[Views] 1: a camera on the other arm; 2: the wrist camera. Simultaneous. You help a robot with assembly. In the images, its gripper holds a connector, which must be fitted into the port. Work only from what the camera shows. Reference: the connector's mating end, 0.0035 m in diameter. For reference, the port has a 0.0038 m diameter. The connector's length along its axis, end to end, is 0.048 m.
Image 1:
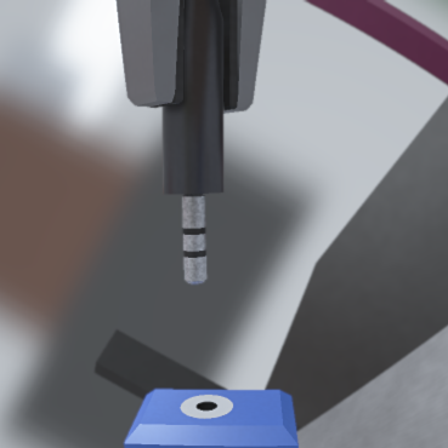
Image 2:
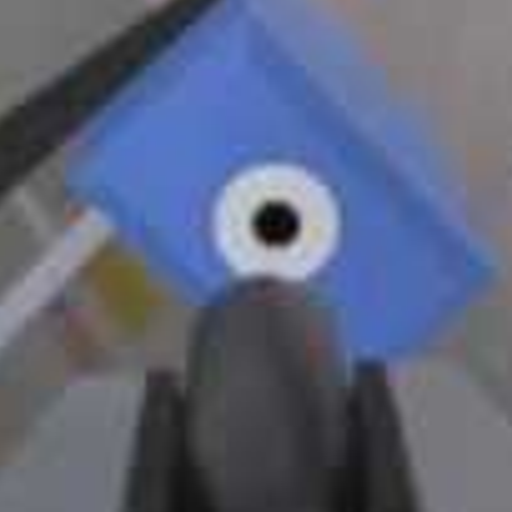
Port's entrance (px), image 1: (206,406)
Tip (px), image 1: (195,282)
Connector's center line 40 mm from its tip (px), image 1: (193,28)
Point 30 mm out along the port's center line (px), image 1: (200,231)
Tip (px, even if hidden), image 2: (263,294)
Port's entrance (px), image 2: (276,224)
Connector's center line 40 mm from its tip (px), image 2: (270,493)
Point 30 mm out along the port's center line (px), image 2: (283,327)
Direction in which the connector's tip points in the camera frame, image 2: [-0.13, -0.21, 0.97]
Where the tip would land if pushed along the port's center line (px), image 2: (260,222)
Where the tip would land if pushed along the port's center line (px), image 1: (201,408)
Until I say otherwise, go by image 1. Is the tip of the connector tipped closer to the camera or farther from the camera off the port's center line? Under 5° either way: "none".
none
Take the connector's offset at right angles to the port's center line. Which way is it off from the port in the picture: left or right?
Left
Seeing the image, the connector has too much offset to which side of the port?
The left
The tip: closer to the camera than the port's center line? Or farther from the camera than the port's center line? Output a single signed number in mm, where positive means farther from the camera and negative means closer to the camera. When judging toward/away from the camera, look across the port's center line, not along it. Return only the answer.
-0.7
